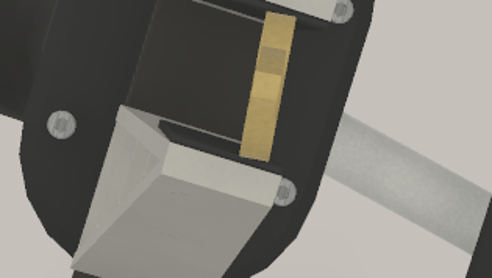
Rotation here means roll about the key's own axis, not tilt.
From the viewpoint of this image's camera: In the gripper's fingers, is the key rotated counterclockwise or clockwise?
counterclockwise
